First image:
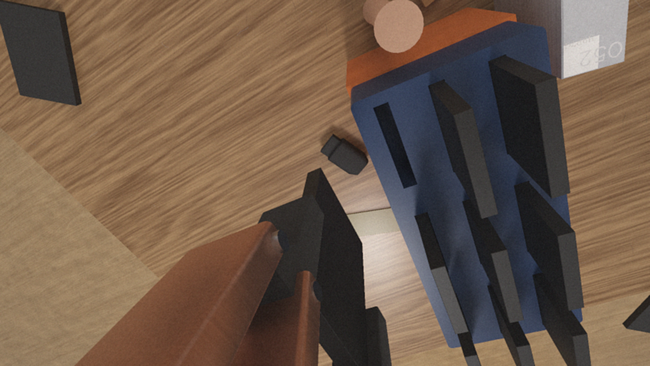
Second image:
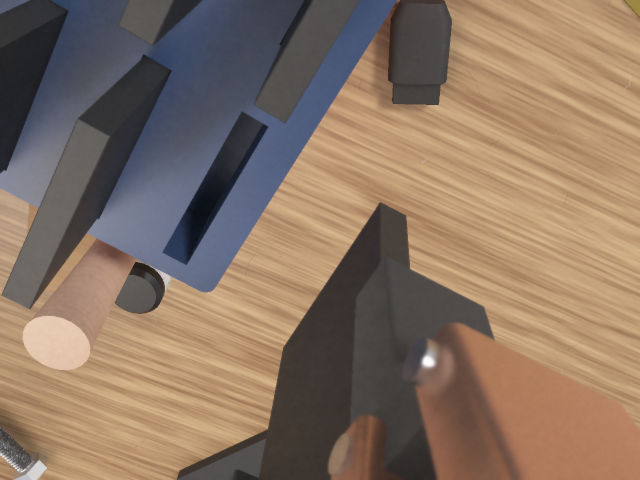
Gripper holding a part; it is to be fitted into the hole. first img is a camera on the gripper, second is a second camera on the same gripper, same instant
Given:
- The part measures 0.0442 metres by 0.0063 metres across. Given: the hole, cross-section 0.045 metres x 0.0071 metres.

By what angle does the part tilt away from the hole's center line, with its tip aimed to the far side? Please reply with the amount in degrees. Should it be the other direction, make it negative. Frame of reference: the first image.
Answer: 0
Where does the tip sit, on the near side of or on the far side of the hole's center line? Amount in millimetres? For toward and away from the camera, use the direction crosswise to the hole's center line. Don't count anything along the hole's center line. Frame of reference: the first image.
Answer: far side, 17 mm
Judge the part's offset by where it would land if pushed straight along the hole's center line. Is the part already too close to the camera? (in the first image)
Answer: No
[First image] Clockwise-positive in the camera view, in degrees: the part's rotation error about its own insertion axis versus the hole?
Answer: -2°
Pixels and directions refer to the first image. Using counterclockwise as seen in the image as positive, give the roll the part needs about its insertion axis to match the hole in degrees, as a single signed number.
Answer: -2
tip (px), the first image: [336, 209]
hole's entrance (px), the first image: [396, 148]
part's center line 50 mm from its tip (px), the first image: [331, 295]
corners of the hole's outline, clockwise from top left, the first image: [372, 107], [388, 101], [417, 184], [403, 188]
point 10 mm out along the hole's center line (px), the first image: [399, 157]
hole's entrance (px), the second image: [212, 193]
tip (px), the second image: [340, 285]
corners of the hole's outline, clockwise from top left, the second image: [241, 111], [268, 126], [186, 265], [162, 252]
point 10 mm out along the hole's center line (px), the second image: [203, 212]
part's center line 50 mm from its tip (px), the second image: [326, 459]
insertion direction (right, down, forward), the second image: [0.07, -0.50, 0.86]
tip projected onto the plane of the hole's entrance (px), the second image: [345, 234]
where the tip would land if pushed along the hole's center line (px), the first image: [338, 184]
